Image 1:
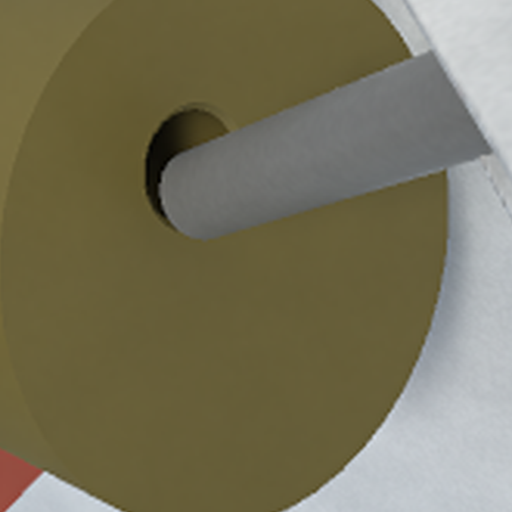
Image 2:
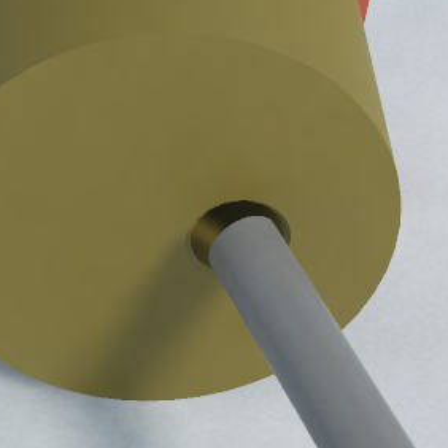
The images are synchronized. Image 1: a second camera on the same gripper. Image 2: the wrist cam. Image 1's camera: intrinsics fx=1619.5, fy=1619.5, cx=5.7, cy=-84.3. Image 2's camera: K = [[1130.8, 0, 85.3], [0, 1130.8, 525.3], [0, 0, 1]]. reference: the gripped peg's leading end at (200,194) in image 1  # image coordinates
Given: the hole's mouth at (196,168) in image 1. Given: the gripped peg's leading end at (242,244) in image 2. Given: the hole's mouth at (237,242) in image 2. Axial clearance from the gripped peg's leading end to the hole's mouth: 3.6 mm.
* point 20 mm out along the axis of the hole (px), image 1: (349,199)
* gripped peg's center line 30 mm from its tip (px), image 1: (390,127)
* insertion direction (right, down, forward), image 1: [-0.53, 0.00, 0.85]
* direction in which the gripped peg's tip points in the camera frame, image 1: [-0.36, 0.32, 0.88]
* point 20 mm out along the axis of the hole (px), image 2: (251,374)
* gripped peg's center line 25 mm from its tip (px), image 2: (345,415)
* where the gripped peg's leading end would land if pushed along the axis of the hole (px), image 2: (239,222)
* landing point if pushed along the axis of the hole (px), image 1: (175,188)
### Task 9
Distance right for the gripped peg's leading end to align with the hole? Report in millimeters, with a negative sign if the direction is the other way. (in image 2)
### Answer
-1
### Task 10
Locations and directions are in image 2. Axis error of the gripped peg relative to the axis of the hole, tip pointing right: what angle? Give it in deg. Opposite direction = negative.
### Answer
-19.6
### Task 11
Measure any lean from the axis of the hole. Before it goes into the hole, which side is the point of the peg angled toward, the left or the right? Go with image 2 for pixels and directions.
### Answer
It's angled toward the left.
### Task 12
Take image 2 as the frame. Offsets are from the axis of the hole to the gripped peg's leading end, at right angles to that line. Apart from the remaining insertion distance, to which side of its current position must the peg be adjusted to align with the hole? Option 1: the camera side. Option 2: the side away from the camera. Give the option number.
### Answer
2
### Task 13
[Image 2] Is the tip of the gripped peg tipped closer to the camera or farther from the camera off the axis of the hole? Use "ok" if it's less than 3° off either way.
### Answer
closer
